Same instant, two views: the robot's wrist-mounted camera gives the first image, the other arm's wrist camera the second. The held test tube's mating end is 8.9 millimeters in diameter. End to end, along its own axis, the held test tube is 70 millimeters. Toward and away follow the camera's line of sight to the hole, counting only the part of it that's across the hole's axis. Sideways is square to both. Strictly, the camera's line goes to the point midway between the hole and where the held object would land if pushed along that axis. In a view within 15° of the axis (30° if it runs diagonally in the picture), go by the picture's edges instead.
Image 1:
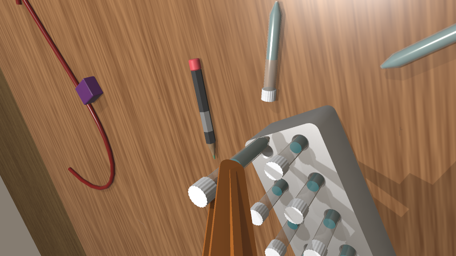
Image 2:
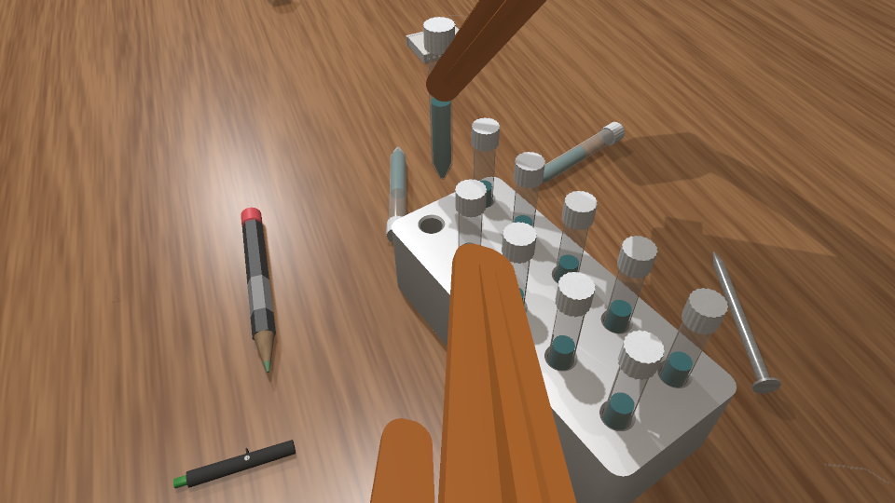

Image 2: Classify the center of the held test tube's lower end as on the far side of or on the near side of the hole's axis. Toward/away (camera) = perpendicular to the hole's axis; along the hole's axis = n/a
far side
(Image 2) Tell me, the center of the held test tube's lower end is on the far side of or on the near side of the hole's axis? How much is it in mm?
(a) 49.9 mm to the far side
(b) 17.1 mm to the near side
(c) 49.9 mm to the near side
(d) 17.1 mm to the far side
d
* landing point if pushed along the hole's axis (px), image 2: [442, 196]
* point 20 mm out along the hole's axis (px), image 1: [251, 164]
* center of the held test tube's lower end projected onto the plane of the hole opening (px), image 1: [275, 131]
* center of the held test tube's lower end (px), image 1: [268, 137]
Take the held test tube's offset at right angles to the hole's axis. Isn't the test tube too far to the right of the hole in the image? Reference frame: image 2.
Yes
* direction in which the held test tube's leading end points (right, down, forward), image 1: [0.56, -0.35, 0.75]
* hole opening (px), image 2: [431, 224]
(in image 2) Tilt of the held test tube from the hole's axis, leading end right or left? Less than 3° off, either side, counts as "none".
none
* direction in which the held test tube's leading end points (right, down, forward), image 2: [0.02, 0.68, 0.73]
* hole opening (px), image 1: [266, 151]
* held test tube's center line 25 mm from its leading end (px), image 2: [441, 130]
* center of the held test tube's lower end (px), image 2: [442, 178]
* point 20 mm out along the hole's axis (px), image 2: [430, 188]
